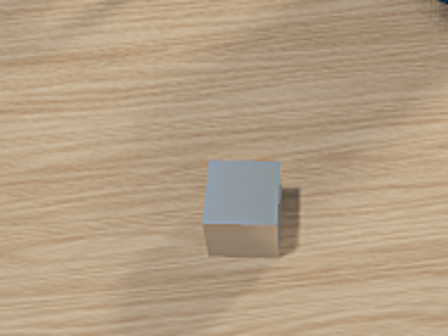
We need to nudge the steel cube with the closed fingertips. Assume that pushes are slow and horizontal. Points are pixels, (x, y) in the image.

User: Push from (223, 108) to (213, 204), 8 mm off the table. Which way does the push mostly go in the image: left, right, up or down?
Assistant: down

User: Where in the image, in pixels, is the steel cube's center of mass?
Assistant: (244, 209)

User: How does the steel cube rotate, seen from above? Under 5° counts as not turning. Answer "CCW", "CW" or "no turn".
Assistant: CCW
